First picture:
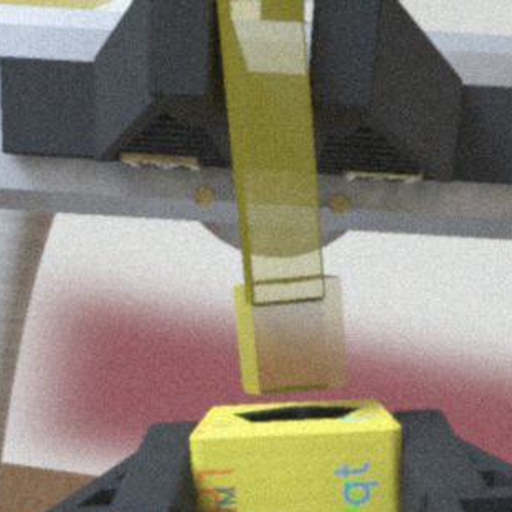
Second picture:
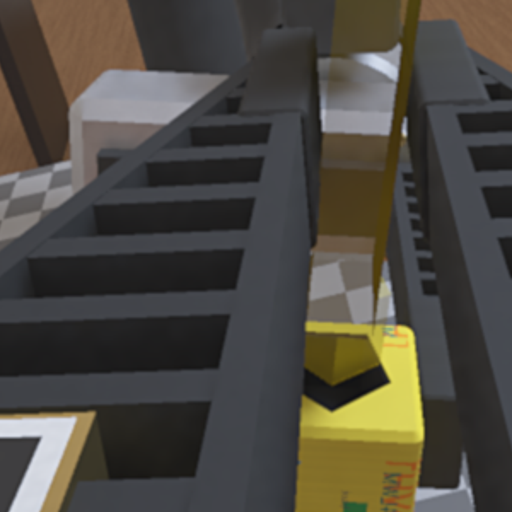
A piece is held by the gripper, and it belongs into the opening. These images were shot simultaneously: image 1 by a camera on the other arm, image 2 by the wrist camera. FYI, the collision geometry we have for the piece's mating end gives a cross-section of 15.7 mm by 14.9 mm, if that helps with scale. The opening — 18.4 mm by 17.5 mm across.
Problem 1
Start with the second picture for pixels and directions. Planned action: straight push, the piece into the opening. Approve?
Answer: No. Tilt the piece's rear end 2° left, pivoting on its tip. Then guide it straight in.
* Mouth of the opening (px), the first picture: (296, 413)
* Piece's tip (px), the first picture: (295, 388)
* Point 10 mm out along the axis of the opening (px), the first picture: (293, 344)
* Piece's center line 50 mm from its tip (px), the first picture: (263, 14)
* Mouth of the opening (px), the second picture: (332, 366)
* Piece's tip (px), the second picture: (333, 349)
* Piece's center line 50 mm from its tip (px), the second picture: (364, 87)
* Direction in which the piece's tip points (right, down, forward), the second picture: [-0.08, 0.88, 0.47]
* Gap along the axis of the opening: 3.6 mm
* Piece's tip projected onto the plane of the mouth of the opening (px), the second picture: (332, 366)
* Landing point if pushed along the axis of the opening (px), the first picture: (296, 413)
